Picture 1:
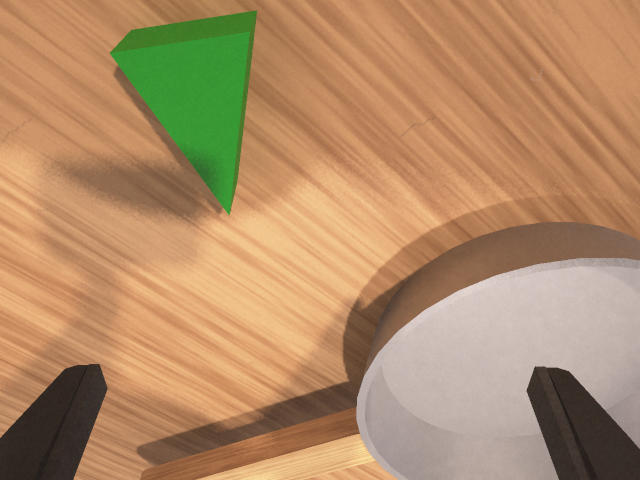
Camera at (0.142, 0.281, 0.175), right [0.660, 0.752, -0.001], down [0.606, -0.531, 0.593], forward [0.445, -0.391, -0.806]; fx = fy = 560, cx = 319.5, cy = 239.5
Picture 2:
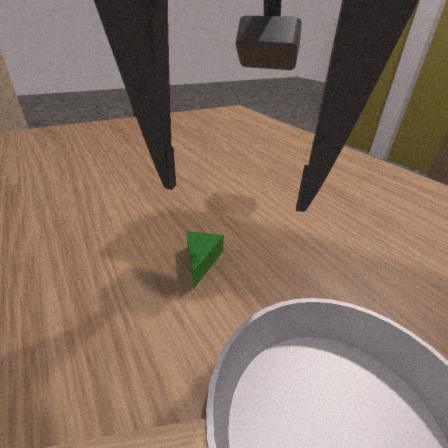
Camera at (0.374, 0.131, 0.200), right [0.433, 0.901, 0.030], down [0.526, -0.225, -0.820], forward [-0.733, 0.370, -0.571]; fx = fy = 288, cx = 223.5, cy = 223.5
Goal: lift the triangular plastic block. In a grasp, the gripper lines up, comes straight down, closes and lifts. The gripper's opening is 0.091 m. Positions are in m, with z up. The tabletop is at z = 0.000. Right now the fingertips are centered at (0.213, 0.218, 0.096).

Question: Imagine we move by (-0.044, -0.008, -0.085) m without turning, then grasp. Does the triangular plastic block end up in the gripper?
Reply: Yes.

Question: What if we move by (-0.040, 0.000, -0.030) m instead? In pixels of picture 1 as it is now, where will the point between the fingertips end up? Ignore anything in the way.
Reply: (201, 183)

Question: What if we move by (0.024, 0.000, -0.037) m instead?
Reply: (373, 316)

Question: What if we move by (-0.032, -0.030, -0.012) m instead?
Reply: (126, 321)

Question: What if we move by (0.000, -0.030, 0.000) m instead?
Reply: (221, 432)
